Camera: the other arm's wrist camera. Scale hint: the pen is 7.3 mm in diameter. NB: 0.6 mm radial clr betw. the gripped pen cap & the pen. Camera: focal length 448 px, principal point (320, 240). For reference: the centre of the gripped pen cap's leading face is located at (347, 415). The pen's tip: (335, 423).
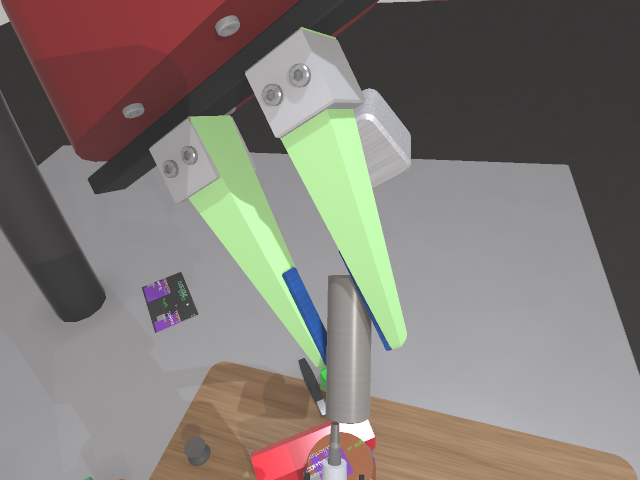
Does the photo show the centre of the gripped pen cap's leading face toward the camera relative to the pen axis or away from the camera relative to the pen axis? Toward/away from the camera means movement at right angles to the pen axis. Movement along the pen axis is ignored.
toward

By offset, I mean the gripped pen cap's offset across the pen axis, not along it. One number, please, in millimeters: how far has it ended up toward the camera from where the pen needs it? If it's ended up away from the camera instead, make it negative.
+3.6 mm

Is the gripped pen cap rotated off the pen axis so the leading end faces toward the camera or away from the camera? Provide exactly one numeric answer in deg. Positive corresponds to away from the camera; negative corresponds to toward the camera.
0

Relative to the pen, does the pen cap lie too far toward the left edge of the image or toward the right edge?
It lies too far toward the right edge.

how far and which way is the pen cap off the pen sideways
3.3 mm right
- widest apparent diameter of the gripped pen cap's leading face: 44 px
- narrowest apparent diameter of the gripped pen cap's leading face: 17 px
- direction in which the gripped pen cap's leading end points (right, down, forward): [-0.02, 1.00, -0.01]
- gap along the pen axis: 3.7 mm
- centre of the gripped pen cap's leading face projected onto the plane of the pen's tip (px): (347, 429)
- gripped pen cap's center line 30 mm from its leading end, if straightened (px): (349, 301)
